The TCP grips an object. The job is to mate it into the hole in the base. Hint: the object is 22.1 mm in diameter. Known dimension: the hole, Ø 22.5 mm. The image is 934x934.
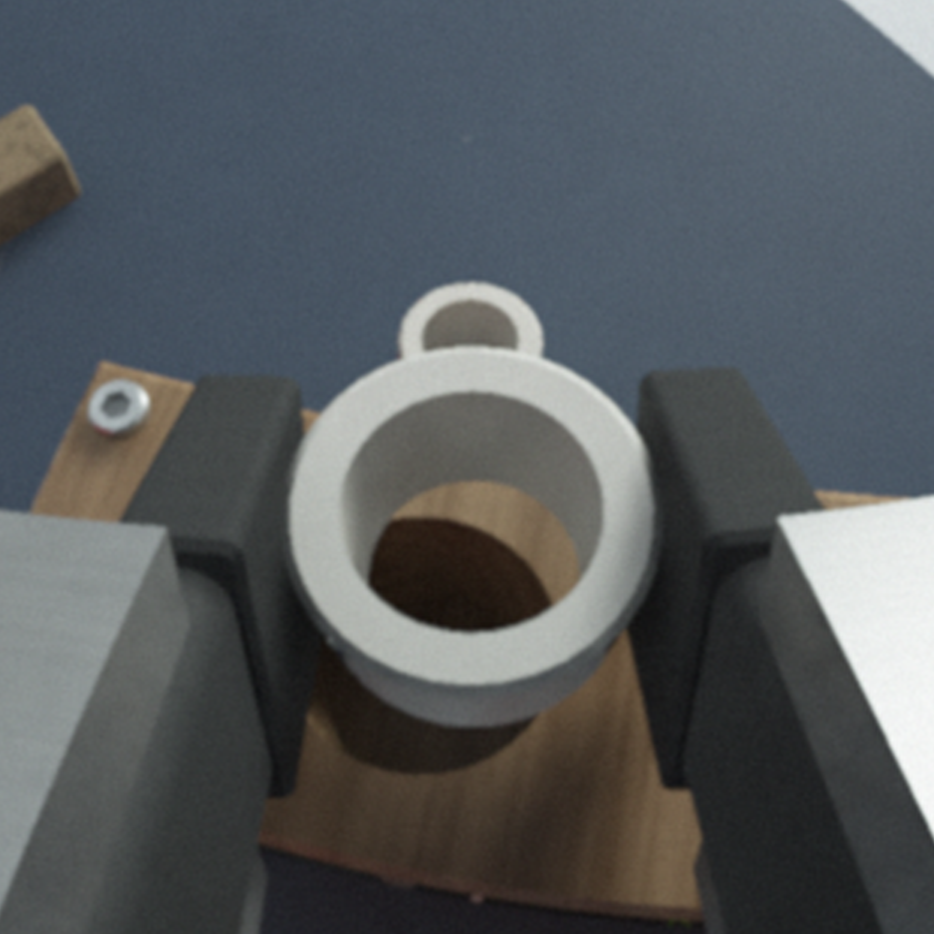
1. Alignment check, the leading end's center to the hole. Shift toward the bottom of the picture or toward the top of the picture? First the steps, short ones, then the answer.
Leading end at (473, 576), hole at (419, 641)
Gap along the axis ≈ 10.1 mm
Pushed straight in, it lands at (474, 613)
Its miss has a component of 28.1 px toward the top of the picture
Scale that way ≈ 11.5 px/mm
Offset = 28.1 / 11.5 = 2.4 mm
Final answer: Down
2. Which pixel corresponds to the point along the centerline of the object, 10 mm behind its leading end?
(472, 531)
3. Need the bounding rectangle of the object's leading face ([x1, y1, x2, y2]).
[321, 440, 628, 726]
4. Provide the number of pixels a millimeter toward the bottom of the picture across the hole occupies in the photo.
11.6
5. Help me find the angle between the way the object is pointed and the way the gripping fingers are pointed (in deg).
57°
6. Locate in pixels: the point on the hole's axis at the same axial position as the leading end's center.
(411, 607)
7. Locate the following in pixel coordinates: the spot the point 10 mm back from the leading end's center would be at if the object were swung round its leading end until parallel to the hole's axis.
(472, 527)
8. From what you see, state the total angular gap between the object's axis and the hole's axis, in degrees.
2°
